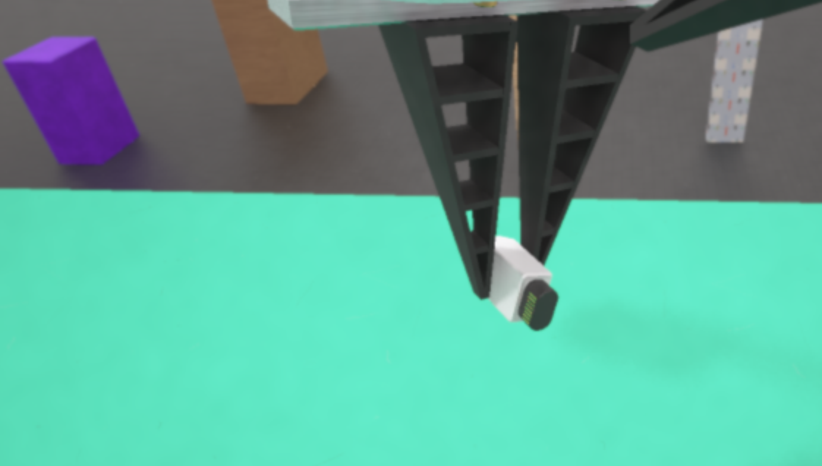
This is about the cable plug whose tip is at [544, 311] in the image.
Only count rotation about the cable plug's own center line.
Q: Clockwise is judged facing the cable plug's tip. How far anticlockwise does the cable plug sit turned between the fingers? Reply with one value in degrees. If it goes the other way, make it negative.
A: -14
